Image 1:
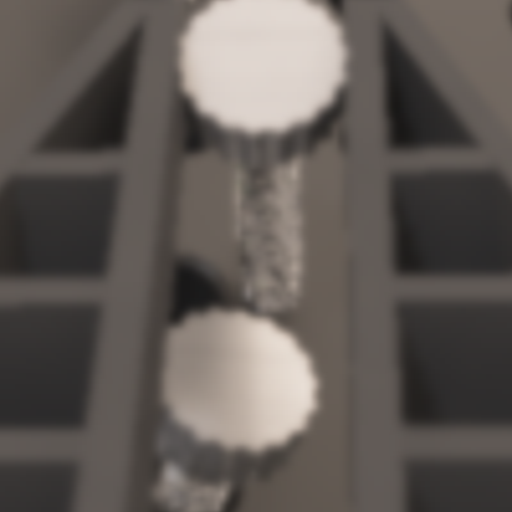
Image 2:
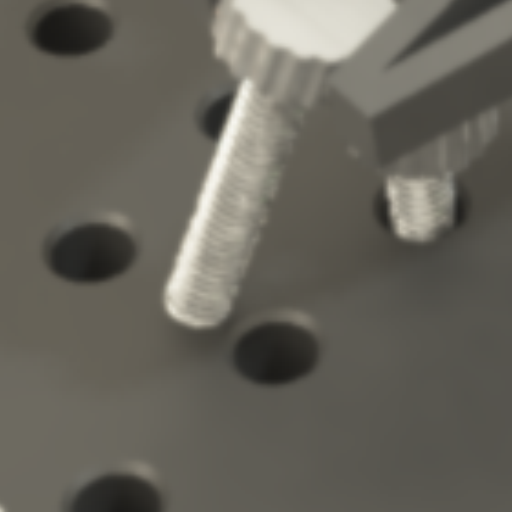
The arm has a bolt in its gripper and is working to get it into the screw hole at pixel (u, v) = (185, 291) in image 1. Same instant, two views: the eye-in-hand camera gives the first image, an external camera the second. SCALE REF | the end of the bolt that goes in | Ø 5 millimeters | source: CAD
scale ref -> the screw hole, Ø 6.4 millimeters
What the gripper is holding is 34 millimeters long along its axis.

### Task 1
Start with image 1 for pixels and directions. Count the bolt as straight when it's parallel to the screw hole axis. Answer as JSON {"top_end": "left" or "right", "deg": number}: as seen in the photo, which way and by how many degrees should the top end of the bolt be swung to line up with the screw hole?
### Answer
{"top_end": "right", "deg": 12}
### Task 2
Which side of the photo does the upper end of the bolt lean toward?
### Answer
The left.
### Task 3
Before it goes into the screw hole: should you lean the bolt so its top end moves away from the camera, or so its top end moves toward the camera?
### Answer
away
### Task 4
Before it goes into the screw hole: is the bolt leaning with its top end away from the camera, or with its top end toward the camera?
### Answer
toward
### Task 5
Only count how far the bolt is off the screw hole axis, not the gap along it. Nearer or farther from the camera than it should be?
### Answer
farther
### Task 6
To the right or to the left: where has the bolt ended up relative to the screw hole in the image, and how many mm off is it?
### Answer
To the right, 7 mm
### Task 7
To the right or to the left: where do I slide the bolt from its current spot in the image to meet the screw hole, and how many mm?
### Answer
To the left, 7 mm
